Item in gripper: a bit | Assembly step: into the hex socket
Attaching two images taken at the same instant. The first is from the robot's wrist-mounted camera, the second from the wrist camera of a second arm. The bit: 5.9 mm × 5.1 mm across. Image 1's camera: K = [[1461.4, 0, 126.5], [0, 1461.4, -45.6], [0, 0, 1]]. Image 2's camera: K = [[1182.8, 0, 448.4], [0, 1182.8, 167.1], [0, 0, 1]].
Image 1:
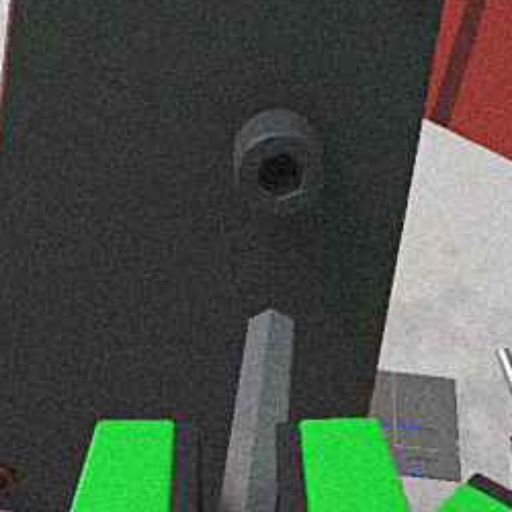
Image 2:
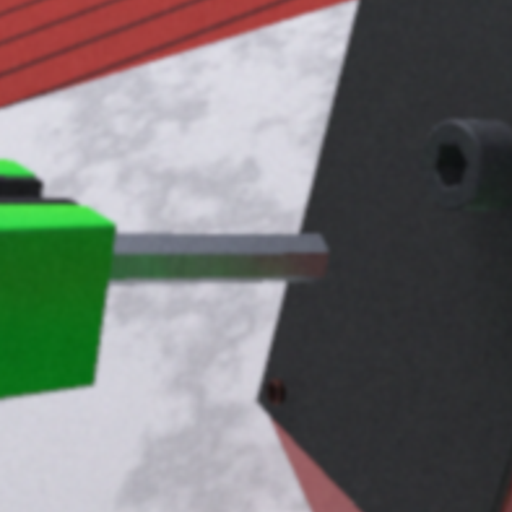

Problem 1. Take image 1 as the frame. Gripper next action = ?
Swing the bit's rear end 6° right, pivoting on its tip. Roll it 10° clockwise, as seen from its rear end. Move the bit 3.0 mm right and 11.6 mm toward the camera. Then guide it straight in.

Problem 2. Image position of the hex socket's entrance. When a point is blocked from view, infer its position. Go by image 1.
(281, 176)

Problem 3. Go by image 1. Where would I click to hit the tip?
(272, 330)

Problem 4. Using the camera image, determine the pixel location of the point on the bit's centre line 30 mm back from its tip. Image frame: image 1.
(252, 481)

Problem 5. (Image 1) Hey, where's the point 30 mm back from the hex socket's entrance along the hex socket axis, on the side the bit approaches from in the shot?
(296, 291)

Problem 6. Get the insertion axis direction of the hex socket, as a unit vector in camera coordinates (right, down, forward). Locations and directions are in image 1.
[0.05, -0.25, 0.97]

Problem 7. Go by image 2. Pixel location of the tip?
(318, 258)

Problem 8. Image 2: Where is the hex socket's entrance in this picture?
(449, 165)

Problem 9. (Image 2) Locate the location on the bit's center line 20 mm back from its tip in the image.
(159, 259)

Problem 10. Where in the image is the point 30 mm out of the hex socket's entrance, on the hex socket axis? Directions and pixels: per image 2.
(244, 166)

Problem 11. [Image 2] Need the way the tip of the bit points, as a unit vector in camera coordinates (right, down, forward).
[0.80, 0.04, 0.60]

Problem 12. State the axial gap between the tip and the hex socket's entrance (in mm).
16.6 mm

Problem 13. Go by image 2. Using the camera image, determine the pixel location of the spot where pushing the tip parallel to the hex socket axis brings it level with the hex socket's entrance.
(423, 250)

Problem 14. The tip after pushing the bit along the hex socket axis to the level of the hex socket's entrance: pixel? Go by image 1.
(266, 264)
